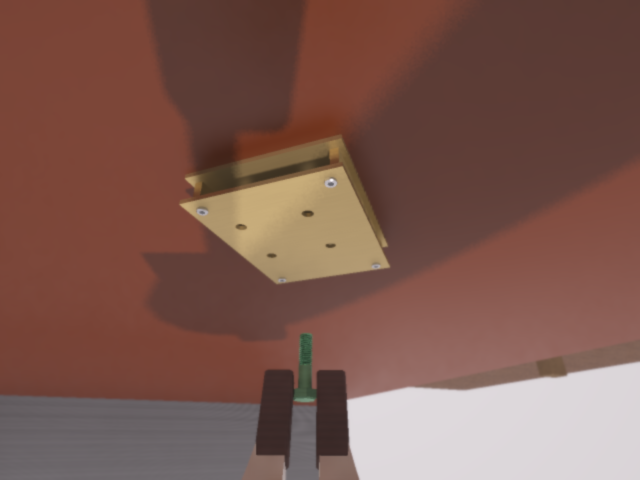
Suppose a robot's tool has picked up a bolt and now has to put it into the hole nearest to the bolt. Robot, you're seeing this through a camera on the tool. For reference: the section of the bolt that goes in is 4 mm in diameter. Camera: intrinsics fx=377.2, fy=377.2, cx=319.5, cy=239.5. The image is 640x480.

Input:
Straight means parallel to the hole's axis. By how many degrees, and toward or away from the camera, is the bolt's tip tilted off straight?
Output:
4 degrees, away from the camera.
